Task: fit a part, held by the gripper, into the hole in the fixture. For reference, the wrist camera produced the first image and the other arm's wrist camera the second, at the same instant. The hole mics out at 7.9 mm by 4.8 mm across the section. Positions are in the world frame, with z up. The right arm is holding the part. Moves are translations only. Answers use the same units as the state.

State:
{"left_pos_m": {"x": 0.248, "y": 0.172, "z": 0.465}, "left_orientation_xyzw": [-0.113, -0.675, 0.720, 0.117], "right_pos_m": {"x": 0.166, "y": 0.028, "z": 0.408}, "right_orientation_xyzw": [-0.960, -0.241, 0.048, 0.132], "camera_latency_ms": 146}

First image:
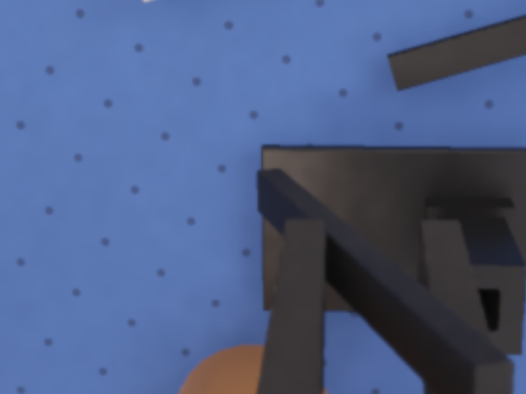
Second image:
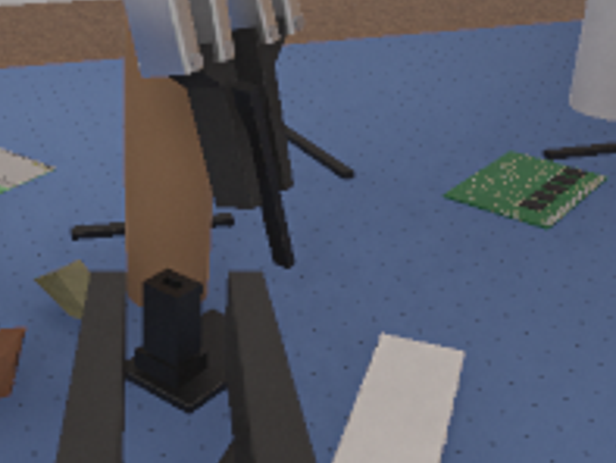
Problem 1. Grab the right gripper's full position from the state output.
{"x": 0.166, "y": 0.028, "z": 0.408}

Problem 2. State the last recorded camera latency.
146 ms

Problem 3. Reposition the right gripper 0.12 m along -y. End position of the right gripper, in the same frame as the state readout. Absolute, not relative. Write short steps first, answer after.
Now at {"x": 0.166, "y": 0.028, "z": 0.408}
Move by {"x": 0.000, "y": -0.120, "z": 0.000}
x: 0.166 + 0.000 = 0.166
y: 0.028 - 0.120 = -0.092
z: 0.408 + 0.000 = 0.408
=> {"x": 0.166, "y": -0.092, "z": 0.408}
